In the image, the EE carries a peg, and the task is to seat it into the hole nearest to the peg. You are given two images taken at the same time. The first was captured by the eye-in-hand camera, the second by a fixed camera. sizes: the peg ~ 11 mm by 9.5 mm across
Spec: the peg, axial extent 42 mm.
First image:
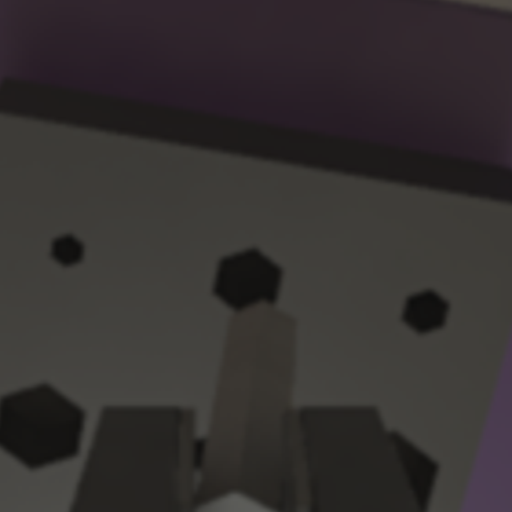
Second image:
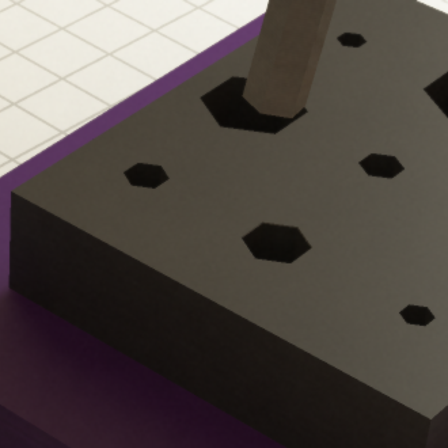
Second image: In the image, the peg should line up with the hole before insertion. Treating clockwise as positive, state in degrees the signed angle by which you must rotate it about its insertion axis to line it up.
+10.5°

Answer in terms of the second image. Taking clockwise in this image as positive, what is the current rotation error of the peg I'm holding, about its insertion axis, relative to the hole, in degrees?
-10.5°

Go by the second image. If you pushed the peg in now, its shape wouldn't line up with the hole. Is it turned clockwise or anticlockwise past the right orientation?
It's turned anticlockwise past it.

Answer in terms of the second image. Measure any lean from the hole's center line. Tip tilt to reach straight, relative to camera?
3.1° away from the camera.

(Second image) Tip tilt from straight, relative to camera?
3.1° toward the camera.

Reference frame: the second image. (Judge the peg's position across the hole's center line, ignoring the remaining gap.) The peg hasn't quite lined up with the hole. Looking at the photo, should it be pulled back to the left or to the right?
It should be pulled back to the right.

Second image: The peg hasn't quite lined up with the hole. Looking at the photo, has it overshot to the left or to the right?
It has overshot to the left.

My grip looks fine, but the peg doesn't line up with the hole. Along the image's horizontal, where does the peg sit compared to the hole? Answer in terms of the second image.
To the left of it.

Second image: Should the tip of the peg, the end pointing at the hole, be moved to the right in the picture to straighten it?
Yes

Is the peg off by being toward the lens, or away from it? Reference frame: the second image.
Toward the lens, 5.2 mm.

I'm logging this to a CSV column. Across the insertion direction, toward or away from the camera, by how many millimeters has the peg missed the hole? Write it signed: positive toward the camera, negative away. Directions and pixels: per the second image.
5.2
